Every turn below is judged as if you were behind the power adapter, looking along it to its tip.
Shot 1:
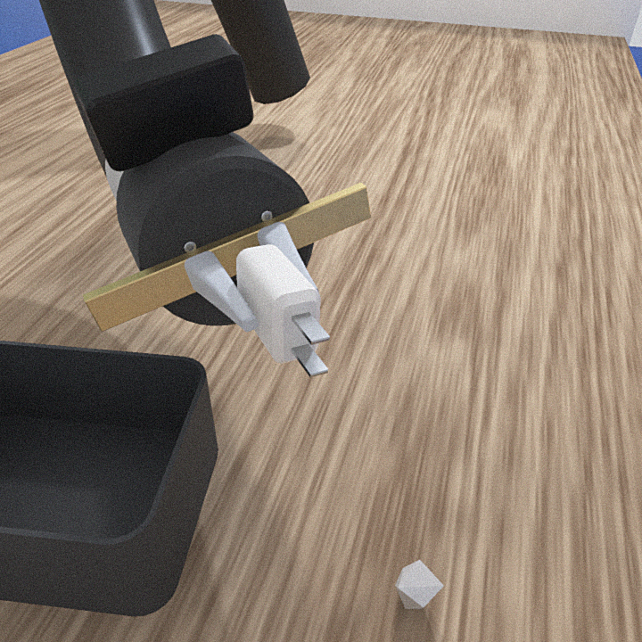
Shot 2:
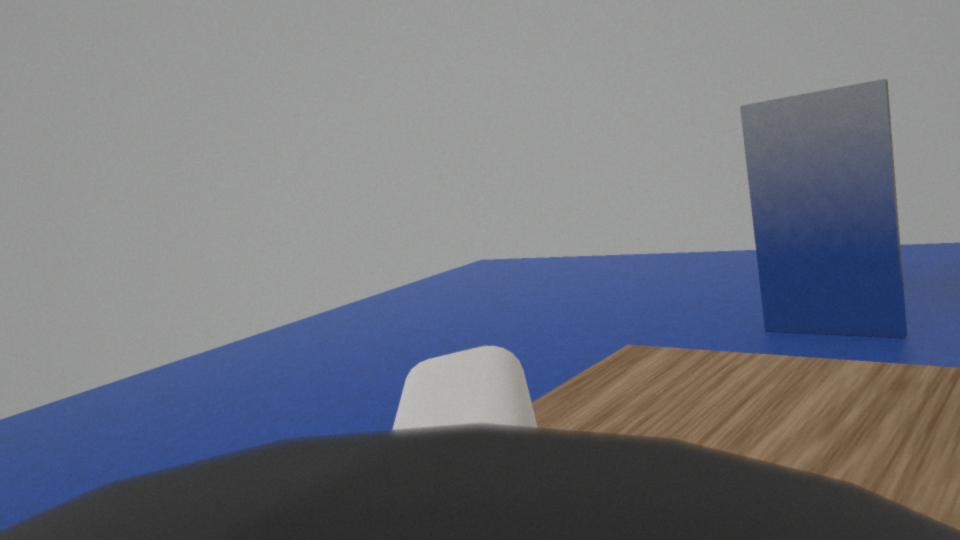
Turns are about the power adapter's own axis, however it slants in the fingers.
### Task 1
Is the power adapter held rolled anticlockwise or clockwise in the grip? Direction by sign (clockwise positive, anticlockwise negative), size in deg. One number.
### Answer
-14
